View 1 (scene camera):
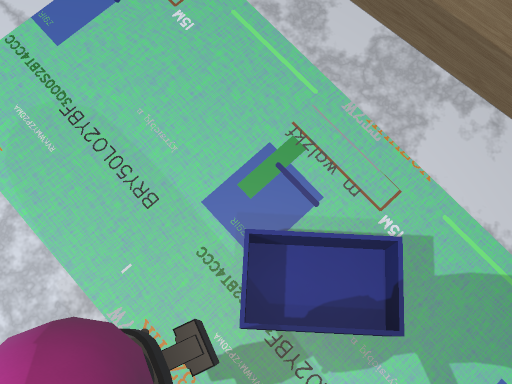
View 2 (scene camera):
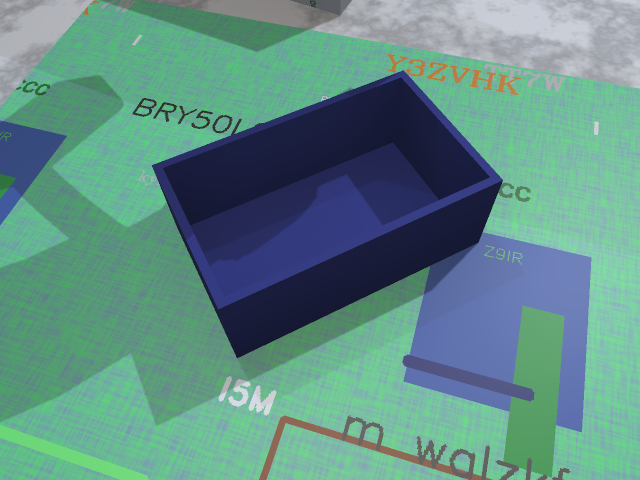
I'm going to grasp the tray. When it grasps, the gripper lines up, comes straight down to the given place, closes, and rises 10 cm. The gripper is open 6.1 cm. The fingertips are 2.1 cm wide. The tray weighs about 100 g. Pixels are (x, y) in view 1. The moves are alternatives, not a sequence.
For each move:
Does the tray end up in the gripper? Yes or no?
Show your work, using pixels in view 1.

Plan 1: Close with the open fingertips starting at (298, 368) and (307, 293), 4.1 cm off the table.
Way in: clear.
The fingers overlap it by 0.9 cm from their tips.
Width at the pads: 0.5 cm
Once gripped, the pads press on it head-on.
Weight: about 100 g
Center of mass: (318, 284), 4.1 cm horizontally from the middle of where it's gripped
The pads can hold that.
Answer: Yes

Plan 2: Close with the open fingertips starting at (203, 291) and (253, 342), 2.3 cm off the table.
Way in: clear.
The fingers overlap it by 2.7 cm from their tips.
They meet a corner or a slope.
That's too steep for friction to hold.
Answer: No
